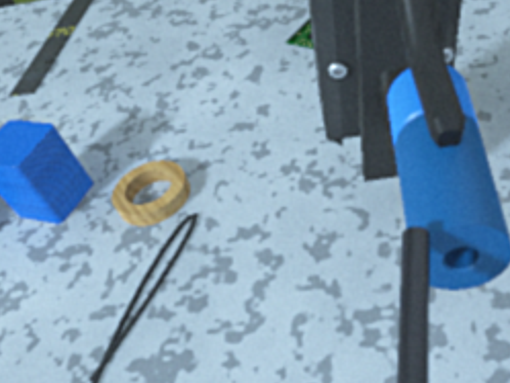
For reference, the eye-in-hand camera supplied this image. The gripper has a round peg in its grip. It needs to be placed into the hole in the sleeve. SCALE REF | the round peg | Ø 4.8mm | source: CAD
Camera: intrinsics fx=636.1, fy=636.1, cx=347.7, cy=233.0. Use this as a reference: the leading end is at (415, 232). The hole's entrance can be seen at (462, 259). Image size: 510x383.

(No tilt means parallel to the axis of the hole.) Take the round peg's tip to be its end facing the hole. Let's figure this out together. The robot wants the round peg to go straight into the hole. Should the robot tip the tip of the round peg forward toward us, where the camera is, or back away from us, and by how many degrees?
Back away from us, 8 degrees.
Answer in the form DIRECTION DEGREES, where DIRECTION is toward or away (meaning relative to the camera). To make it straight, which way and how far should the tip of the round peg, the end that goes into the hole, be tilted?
away 8
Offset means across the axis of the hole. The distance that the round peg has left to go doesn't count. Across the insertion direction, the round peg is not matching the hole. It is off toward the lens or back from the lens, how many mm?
Toward the lens, 10.3 mm.
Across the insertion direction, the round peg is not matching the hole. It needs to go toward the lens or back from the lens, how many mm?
Back from the lens, 10.3 mm.
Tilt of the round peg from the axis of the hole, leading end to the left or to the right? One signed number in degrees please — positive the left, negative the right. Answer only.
-9
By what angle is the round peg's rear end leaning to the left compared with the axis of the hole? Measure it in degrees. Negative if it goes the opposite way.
9
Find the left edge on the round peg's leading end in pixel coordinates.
(404, 232)
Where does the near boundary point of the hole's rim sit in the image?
(460, 248)
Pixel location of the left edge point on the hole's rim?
(444, 262)
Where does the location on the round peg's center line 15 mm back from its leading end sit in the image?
(414, 311)
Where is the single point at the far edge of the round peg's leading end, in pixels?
(417, 238)
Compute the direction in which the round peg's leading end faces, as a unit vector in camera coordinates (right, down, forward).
[0.08, -0.84, 0.54]
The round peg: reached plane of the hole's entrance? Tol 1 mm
yes
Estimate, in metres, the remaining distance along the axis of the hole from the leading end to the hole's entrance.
0.0005 m
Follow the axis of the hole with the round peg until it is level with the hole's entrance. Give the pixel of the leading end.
(415, 229)
